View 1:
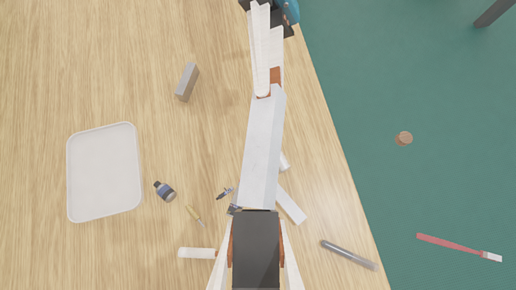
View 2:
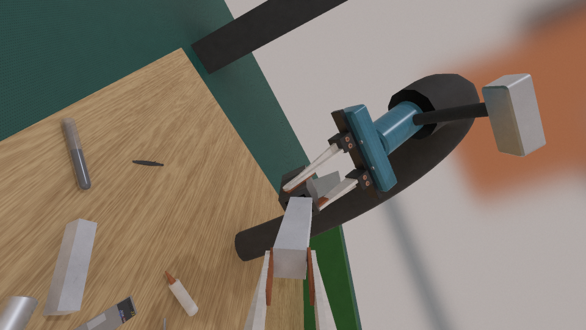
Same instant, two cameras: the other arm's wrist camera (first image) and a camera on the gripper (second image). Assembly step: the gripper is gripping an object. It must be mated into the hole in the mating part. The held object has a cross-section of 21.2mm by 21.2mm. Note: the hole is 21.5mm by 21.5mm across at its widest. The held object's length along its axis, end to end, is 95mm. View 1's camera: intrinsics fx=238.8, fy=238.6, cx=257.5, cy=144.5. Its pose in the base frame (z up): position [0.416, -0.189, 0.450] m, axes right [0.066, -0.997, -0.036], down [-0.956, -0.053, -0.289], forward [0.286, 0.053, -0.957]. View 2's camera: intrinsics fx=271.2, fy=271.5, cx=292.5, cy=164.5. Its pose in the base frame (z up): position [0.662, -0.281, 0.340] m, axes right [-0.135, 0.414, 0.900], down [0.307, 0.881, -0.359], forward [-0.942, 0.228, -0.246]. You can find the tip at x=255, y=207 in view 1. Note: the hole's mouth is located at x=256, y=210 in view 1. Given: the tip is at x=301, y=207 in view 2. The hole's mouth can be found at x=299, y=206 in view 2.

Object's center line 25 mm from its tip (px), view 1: x=260, y=174
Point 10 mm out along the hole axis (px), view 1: x=256, y=196
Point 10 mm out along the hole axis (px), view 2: x=299, y=211
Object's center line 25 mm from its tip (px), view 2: x=298, y=218
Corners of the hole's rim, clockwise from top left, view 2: x=284, y=202, x=304, y=193, x=313, y=211, x=294, y=219
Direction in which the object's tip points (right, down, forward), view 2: [0.11, -0.23, 0.97]
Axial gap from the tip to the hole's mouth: 2.1 mm
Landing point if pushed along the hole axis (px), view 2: x=301, y=206
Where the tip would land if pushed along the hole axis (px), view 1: x=255, y=210

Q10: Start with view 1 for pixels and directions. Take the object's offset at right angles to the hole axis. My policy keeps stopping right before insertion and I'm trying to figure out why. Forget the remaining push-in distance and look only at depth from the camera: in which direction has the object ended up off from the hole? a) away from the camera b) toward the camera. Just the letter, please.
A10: b

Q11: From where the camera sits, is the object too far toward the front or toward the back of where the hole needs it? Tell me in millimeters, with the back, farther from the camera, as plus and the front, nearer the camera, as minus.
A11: -1.9 mm

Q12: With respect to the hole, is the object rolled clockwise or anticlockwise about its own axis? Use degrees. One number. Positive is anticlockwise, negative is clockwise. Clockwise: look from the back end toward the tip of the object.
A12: -27

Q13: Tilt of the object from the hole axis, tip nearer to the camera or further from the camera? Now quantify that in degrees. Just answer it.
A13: Nearer, 2°

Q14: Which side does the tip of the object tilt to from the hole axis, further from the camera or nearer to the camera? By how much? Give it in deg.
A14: Nearer, 2°
